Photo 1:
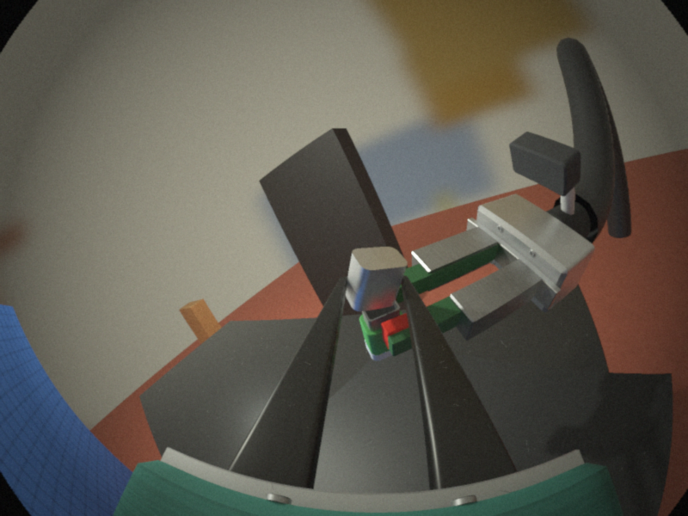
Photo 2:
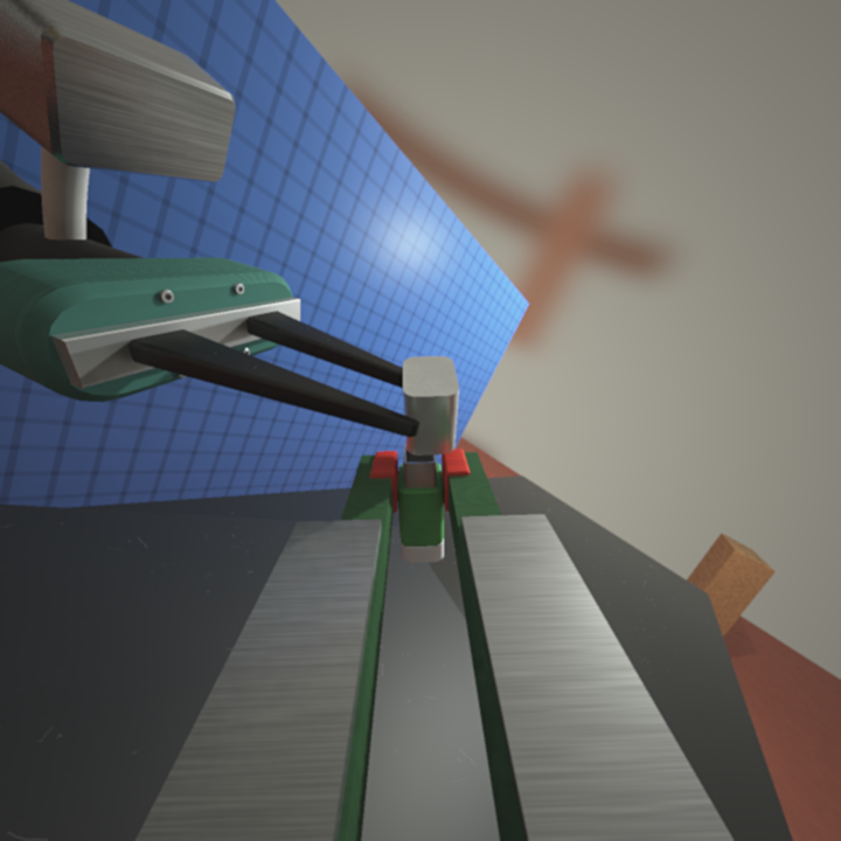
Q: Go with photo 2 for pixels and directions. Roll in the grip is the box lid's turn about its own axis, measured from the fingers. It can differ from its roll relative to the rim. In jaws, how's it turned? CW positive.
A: -24°
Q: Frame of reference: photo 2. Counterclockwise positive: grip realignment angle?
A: -24°
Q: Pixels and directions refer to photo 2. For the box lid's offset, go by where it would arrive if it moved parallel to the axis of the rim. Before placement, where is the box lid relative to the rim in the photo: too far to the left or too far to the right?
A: It's too far to the right.
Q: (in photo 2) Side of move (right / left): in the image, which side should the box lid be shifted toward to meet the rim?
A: Left
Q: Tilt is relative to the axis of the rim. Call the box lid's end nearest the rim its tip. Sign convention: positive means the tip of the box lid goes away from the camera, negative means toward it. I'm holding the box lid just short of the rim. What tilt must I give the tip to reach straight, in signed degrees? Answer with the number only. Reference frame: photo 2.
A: -20
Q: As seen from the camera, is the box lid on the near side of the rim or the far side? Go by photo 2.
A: far
